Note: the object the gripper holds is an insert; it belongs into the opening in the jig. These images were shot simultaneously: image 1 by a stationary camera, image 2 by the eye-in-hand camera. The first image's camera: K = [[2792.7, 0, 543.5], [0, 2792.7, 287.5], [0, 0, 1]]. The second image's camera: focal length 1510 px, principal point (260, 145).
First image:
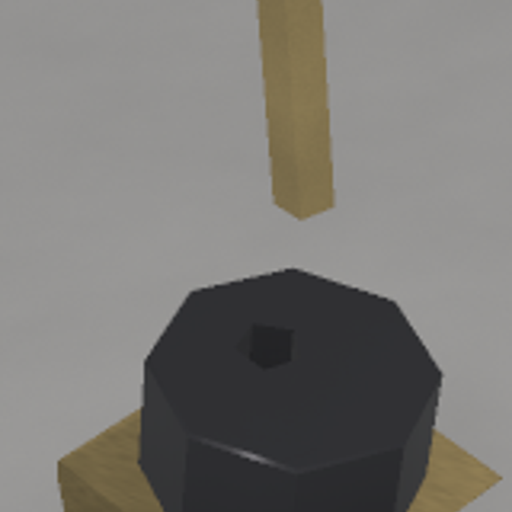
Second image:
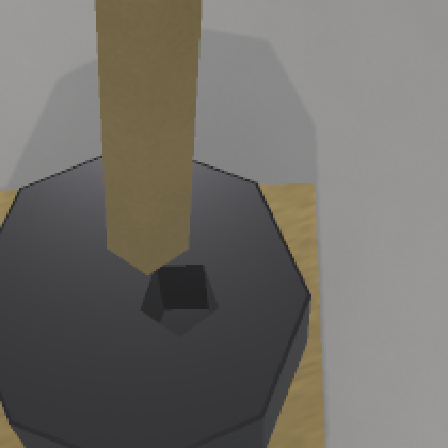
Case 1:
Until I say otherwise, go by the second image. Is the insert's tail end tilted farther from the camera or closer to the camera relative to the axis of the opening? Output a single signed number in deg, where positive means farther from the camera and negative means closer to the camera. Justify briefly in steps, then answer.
If it were straight, the insert would be seen about 20° from end-on
It's seen about 27° from end-on
Its tail end leans 27 - 20 = 7° farther from the camera, so its leading end points closer to the camera
Answer: 7
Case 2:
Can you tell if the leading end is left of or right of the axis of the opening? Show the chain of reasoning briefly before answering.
Leading end at (148, 236), opening at (179, 297)
Gap along the axis ≈ 35.0 mm
Pushed straight in, it lands at (164, 315)
Its miss has a component of 18.0 px left
Scale that way ≈ 6.53 px/mm
Offset = 18.0 / 6.53 = 2.8 mm
Answer: Left
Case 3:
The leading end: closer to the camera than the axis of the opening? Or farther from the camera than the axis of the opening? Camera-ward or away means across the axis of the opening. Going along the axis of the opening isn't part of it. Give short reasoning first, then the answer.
The second image: leading end at (148, 236), opening at (179, 297)
The first image: leading end at (305, 198), opening at (269, 346)
Let g be the gap along the axis, d the offset away from the second image's camera, and s the offset to the right in the second image
s ≈ -2.8 mm
In the second image it looks 8.5 mm out along the axis: 0.31 g + 0.95 d + 0.02 s = 8.5
In the first image it looks 26.0 mm out along the axis: 0.73 g - 0.59 d + 0.34 s = 26.0
Solving: g = 35.0 mm, d = -2.4 mm
Answer: Closer
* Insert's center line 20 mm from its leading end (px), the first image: (299, 110)
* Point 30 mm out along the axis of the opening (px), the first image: (282, 220)
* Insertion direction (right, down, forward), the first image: [-0.14, 0.74, 0.66]
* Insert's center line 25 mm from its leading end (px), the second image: (148, 140)
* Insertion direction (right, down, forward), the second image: [0.00, 0.40, 0.92]
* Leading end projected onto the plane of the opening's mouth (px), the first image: (289, 345)
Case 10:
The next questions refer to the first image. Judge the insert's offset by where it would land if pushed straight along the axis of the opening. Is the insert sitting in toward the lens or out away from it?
out
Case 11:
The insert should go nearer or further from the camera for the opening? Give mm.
Nearer, 0.7 mm.
